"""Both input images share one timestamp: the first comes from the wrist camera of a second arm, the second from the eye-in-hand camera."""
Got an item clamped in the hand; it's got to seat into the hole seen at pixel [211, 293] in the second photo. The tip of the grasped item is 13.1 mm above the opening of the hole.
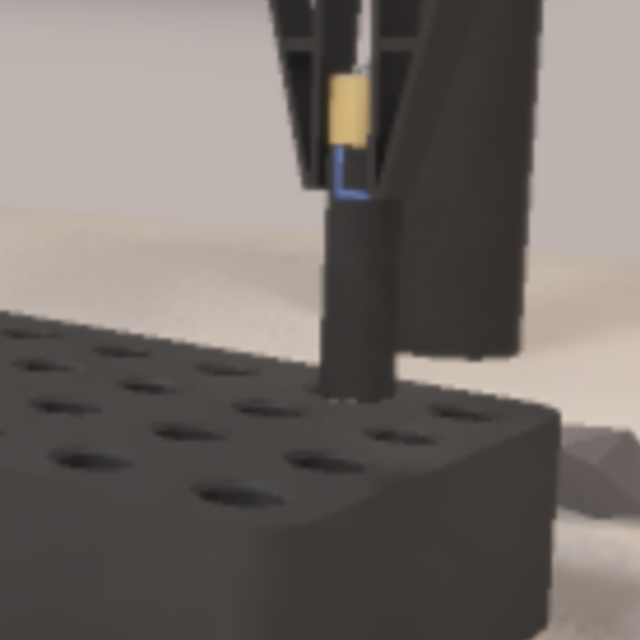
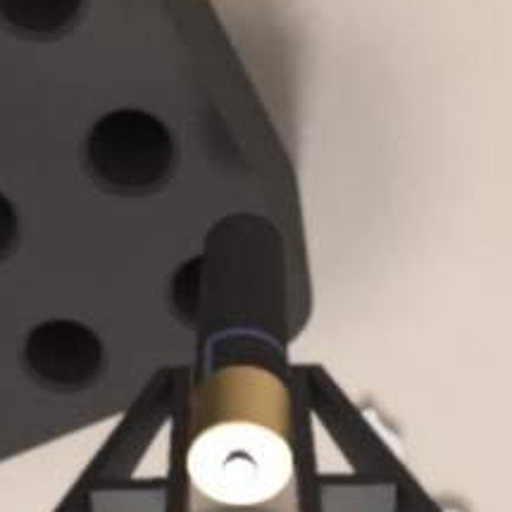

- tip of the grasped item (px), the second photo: (243, 247)
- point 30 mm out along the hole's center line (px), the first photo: (254, 271)
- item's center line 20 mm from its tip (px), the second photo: (242, 331)
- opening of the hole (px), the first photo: (241, 492)
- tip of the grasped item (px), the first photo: (356, 397)
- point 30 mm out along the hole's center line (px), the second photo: (209, 418)
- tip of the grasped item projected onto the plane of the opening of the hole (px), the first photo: (350, 492)
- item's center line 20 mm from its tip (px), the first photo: (362, 251)
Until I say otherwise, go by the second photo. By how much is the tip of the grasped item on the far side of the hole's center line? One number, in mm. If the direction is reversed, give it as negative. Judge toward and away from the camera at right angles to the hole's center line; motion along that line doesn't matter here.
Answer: -14.9
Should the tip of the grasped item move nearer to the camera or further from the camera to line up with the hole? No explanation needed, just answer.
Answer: further
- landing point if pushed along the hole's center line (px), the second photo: (242, 201)
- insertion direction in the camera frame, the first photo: [-0.05, 1.00, 0.04]
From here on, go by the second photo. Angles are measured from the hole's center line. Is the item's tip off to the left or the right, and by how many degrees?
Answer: The right, 2°
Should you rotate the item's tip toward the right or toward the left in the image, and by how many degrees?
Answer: Toward the left, 2°
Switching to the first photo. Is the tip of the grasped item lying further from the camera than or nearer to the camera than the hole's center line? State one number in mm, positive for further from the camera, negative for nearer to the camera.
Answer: +5.0
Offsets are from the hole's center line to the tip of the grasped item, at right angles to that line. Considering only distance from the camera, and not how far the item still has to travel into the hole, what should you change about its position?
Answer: Move it closer to the camera
